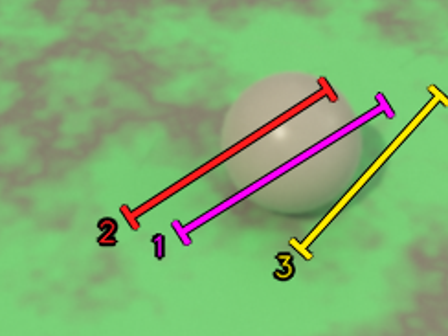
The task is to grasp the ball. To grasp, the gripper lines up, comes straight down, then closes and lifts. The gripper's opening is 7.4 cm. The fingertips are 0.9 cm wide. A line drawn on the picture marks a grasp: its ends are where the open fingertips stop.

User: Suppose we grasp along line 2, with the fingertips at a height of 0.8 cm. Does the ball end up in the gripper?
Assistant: No.
